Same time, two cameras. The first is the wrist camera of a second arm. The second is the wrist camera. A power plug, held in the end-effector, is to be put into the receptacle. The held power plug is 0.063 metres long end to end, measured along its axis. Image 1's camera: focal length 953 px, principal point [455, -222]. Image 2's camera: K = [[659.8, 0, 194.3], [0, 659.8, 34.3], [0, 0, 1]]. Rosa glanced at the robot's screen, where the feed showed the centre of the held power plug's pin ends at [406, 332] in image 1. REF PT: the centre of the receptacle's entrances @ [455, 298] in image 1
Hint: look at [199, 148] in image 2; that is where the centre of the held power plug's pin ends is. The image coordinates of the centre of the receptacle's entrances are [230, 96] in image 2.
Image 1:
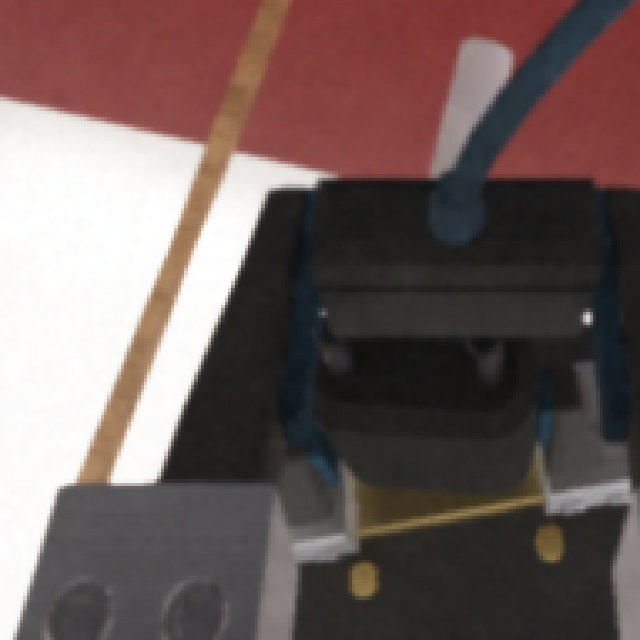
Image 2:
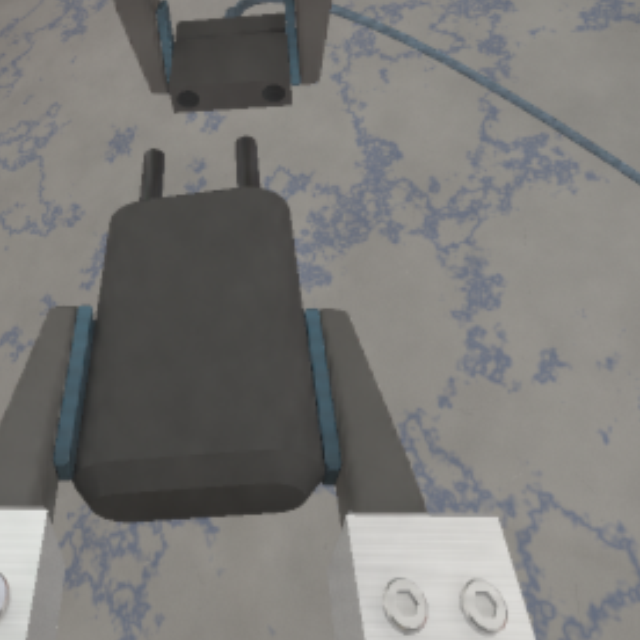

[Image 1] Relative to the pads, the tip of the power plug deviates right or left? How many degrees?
0°

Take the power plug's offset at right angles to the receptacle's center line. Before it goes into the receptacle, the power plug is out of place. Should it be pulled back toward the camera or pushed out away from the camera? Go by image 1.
Pulled back

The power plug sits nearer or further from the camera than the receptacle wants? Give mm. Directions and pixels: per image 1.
Further, 0.7 mm.

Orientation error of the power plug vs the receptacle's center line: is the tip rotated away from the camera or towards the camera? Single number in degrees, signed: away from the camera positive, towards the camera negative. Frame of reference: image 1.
+1

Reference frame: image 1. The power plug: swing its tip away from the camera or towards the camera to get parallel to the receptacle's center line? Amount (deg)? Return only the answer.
Towards, 1°

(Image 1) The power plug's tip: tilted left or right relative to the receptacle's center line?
Left

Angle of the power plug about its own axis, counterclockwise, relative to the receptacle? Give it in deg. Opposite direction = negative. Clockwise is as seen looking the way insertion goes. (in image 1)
+3

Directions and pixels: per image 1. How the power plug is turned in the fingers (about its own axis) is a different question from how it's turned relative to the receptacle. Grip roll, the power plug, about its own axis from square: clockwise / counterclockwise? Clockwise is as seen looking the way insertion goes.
Counterclockwise
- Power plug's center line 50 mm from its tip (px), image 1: [433, 423]
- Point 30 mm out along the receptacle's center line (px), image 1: [455, 364]
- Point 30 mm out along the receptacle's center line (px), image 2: [228, 206]
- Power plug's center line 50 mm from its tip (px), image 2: [197, 400]
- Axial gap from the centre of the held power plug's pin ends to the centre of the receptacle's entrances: 14.9 mm
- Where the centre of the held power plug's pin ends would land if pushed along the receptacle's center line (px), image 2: [203, 98]
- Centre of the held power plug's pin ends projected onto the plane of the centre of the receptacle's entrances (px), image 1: [401, 297]

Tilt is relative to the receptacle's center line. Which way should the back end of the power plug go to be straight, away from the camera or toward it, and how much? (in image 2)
Away from the camera, 2 degrees.
